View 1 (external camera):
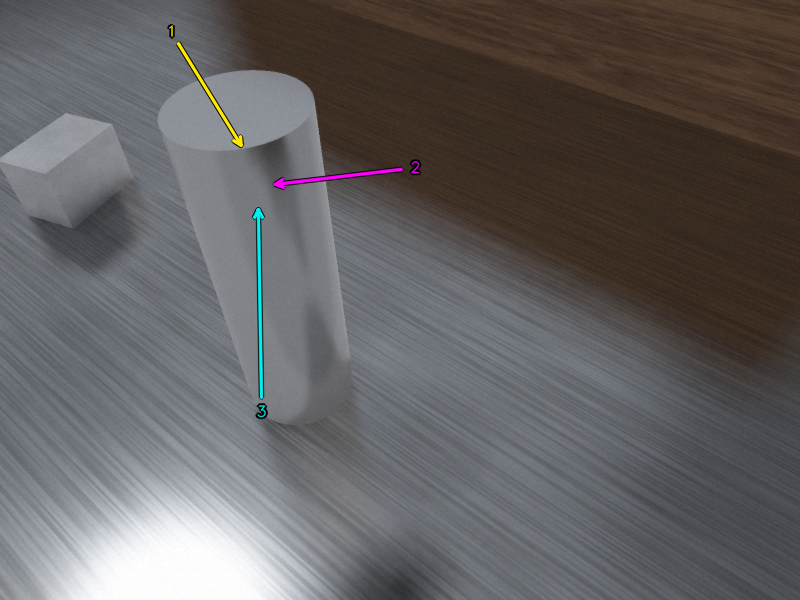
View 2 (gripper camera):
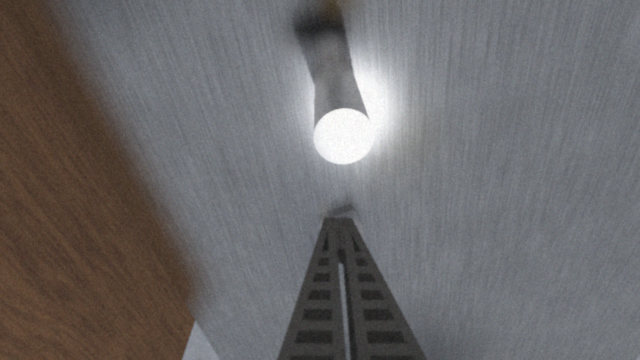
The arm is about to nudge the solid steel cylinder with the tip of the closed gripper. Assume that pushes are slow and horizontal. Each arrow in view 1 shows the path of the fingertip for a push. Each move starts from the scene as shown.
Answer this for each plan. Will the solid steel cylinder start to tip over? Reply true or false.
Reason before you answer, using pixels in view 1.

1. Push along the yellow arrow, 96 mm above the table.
Center of mass: [276, 272]
Path: [178, 43] to [241, 145]
The push is 96 mm up, and the edge of the base is 18 mm past the center of mass.
Tipping takes table friction over about 0.2, and most tables have more.
Answer: true

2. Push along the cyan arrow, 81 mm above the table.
Center of mass: [276, 272]
Path: [261, 397] to [258, 209]
The push is 81 mm up, and the edge of the base is 18 mm past the center of mass.
Tipping takes table friction over about 0.2, and most tables have more.
Answer: true
